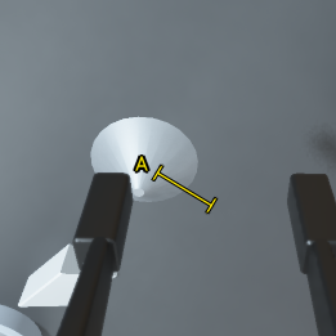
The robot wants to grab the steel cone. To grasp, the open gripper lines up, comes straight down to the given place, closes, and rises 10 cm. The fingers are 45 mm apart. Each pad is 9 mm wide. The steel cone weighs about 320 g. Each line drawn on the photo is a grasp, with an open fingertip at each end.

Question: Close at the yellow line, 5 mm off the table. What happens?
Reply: A finger hits the steel cone on the way in.
